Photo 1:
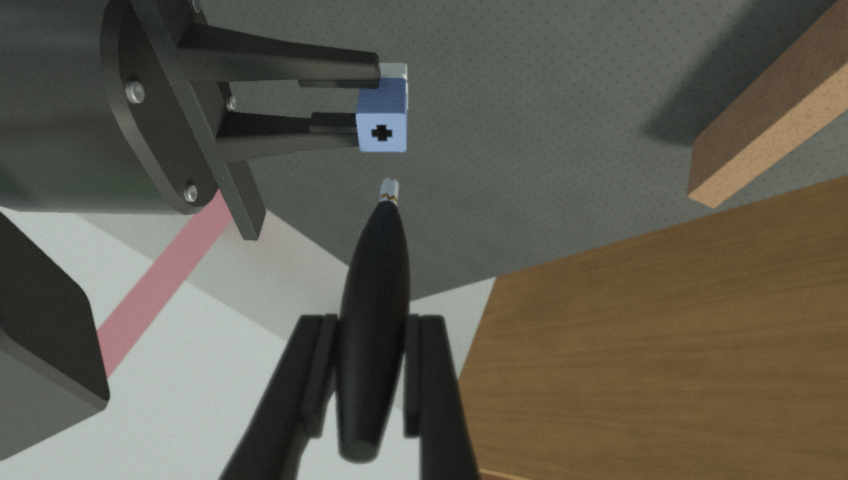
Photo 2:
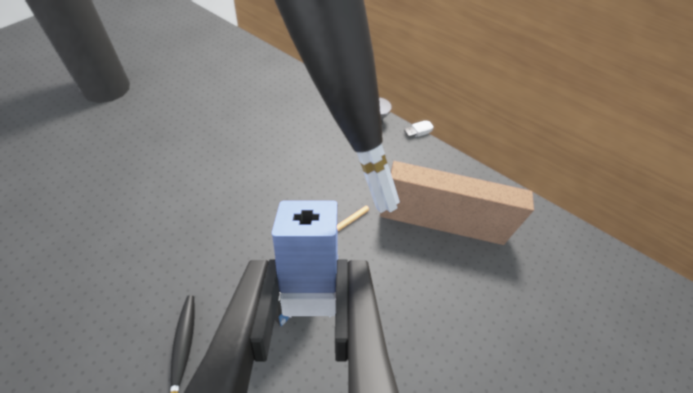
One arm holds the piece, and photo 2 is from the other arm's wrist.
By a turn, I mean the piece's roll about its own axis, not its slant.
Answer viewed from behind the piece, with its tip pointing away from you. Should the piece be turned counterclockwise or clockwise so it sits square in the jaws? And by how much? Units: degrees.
Clockwise, 25°

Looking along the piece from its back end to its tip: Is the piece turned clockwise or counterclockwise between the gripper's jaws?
Counterclockwise

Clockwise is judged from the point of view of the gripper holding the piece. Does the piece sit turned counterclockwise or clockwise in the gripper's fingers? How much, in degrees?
Counterclockwise, 25°

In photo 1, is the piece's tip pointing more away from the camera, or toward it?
Away
